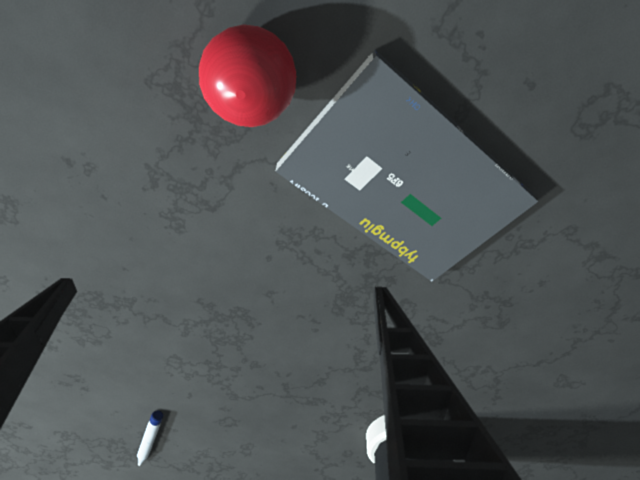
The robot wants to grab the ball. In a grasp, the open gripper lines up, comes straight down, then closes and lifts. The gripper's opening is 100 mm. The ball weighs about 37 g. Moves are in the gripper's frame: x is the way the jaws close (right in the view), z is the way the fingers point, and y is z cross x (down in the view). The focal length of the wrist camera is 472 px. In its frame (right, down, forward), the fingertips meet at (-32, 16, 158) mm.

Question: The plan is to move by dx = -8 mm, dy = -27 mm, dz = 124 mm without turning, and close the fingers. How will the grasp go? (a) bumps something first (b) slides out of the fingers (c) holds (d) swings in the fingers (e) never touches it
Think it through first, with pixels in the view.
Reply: Open fingertips: (149, 79) and (346, 83)
Their height above the table: 28 mm
Way in: clear.
The fingers overlap it by 21 mm from their tips.
Width at the pads: 48 mm
Once gripped, the pads press on it about 10° from head-on.
Weight: about 37 g
Center of mass: (248, 77), 1 mm horizontally from the middle of where it's gripped
The pads can hold that.
Answer: c

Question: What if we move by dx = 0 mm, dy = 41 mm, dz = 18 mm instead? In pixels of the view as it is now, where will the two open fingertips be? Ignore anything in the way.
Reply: (123, 328) and (363, 335)

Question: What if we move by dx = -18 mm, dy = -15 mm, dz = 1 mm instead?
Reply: (5, 244) and (319, 252)

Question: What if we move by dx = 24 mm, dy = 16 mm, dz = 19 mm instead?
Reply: (169, 283) and (429, 290)

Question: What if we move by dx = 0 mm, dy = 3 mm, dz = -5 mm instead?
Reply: (71, 301) and (374, 310)

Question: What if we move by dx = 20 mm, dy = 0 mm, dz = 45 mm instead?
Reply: (172, 211) and (417, 217)

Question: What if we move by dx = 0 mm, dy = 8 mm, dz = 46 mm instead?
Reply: (128, 224) and (365, 230)

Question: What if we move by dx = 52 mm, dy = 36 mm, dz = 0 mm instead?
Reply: (241, 359) and (505, 367)

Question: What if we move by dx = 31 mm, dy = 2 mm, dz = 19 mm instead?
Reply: (181, 256) and (453, 263)
